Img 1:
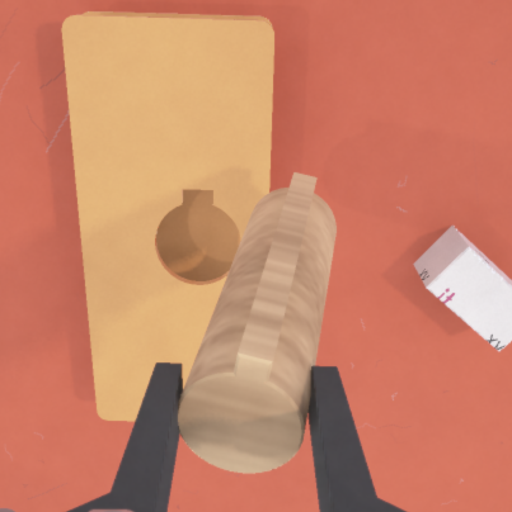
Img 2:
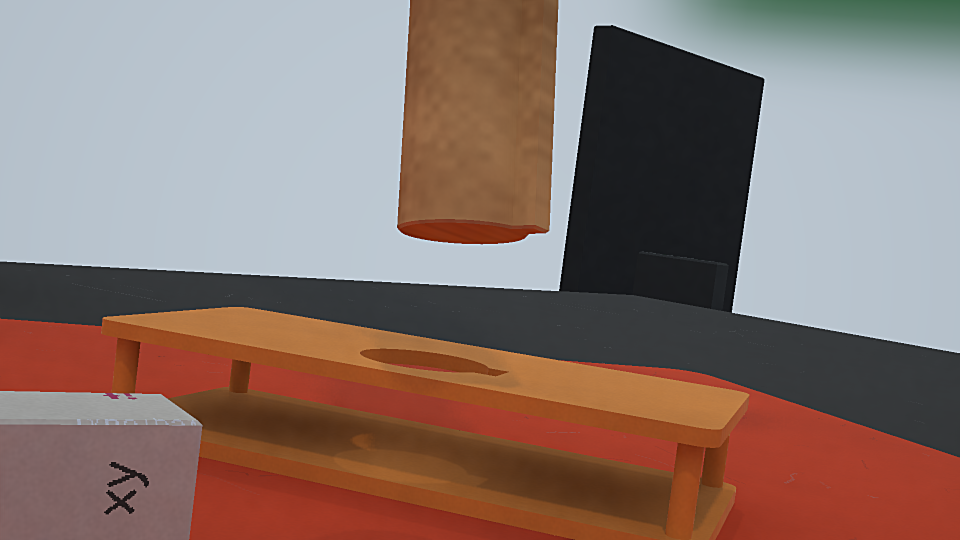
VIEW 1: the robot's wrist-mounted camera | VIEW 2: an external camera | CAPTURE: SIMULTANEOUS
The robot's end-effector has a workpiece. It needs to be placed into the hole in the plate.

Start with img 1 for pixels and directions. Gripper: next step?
Tilt the workpiece's tail end 8.5° to the right and 8.1° toward the viewer, pivoting on its tip. Twist it 9.9° anticlockwise, as seen from its tail end. Move the workpiece 29 mm to the left and 16 mm away from the viewer. Then guide it straight in.
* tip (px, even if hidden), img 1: (292, 228)
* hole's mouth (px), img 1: (198, 244)
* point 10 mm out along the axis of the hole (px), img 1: (196, 254)
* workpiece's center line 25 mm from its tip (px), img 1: (281, 269)
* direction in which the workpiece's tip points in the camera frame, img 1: [0.15, -0.59, 0.79]
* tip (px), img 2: (462, 233)
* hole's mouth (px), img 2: (424, 360)
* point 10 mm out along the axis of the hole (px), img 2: (430, 315)
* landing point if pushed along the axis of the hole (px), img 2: (443, 386)
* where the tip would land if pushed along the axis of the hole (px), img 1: (288, 200)
